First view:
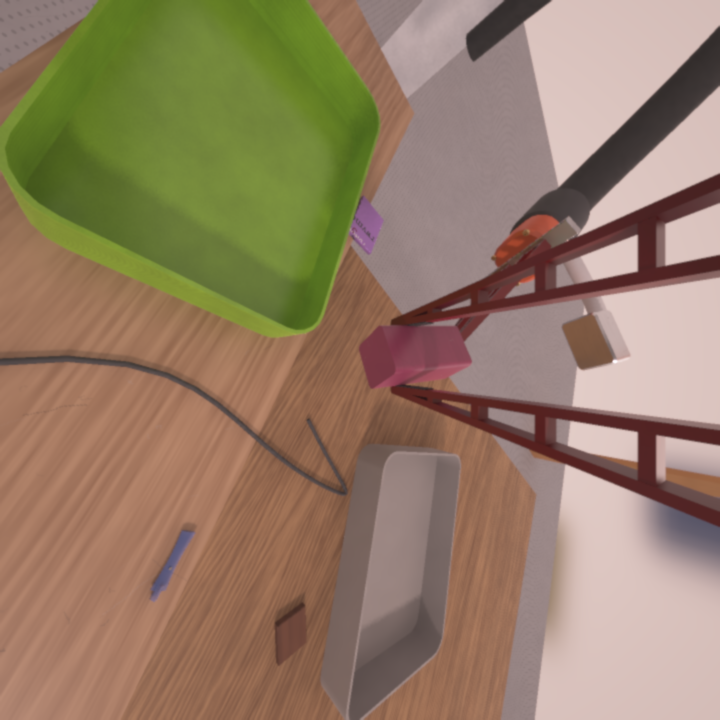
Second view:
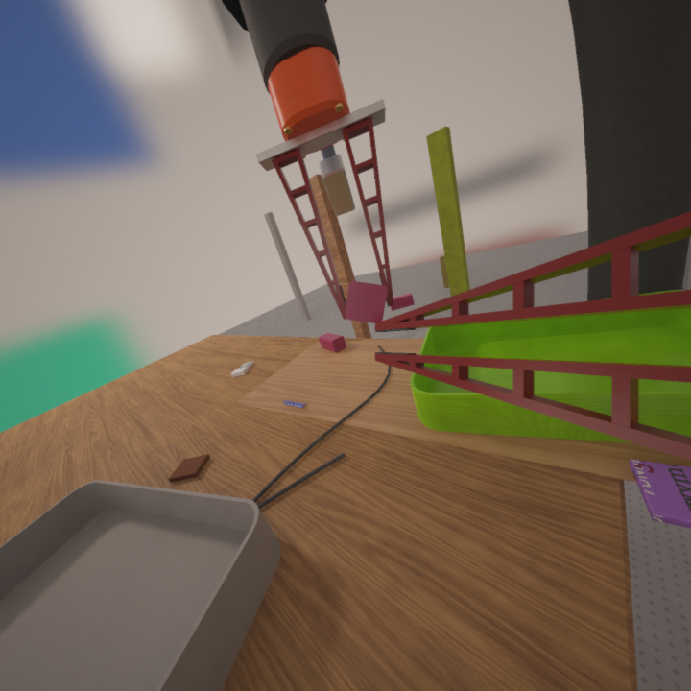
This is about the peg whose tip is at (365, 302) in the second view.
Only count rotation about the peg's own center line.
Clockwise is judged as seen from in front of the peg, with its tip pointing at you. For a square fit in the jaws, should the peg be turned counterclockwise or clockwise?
counterclockwise
